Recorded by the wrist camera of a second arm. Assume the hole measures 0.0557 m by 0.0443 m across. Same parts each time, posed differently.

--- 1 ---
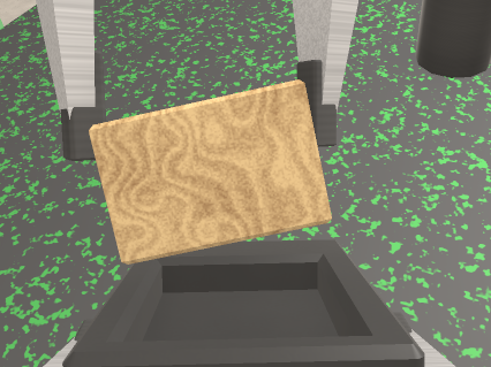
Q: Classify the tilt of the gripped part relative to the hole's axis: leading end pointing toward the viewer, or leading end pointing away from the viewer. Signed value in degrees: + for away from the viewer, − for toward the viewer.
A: -1
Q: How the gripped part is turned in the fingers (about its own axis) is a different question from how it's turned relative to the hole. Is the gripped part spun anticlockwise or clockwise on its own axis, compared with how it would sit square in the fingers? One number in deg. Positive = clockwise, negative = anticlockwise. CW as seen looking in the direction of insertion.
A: 32
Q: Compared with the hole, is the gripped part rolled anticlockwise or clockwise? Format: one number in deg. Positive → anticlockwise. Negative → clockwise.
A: -2
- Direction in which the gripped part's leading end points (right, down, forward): [0.21, 0.97, 0.12]

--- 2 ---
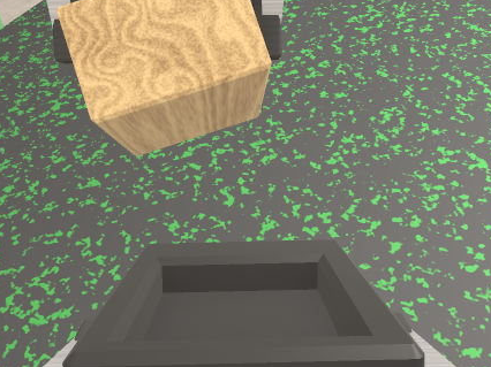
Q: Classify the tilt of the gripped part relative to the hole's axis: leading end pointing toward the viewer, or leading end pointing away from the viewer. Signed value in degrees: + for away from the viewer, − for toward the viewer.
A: -13
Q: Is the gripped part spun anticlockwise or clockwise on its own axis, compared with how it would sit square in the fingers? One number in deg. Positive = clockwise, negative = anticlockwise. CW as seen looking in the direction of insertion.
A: -1
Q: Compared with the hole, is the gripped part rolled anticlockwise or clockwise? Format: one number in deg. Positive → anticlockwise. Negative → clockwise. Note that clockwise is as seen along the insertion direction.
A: 3
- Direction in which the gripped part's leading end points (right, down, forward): [0.32, 0.95, -0.07]

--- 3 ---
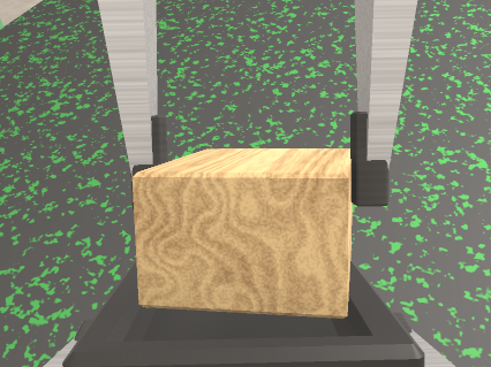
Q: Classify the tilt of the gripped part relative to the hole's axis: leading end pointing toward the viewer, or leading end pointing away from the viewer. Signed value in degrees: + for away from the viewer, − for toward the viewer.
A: 1
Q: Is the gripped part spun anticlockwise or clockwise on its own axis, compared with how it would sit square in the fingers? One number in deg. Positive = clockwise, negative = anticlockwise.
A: 12
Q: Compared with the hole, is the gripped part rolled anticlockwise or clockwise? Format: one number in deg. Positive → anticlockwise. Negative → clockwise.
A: -12
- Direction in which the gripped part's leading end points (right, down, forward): [0.02, 0.99, 0.15]

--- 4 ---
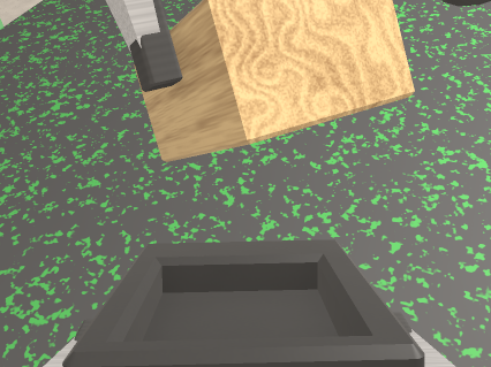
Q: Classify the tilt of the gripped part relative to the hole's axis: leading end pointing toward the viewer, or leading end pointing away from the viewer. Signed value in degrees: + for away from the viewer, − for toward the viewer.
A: -1
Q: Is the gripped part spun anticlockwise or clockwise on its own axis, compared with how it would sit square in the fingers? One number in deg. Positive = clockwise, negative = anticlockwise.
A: 0
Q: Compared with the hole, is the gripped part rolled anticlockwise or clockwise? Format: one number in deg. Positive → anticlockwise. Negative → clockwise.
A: 26
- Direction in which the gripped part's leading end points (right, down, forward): [0.27, 0.96, 0.10]

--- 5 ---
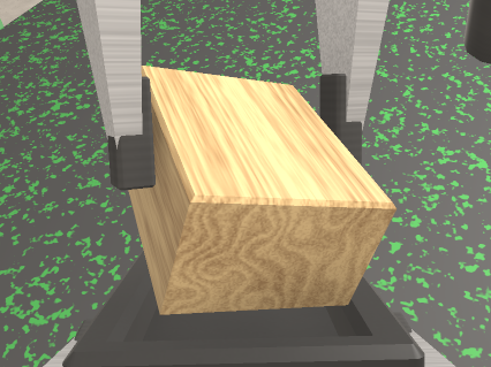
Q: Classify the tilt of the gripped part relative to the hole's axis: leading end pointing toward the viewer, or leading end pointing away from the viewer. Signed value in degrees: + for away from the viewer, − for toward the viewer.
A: 25
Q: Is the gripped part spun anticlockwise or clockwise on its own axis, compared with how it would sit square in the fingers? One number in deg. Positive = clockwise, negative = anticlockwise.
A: 6
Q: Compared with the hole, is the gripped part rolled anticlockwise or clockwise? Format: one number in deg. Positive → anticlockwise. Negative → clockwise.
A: 21
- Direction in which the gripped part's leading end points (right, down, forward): [-0.26, 0.82, 0.51]
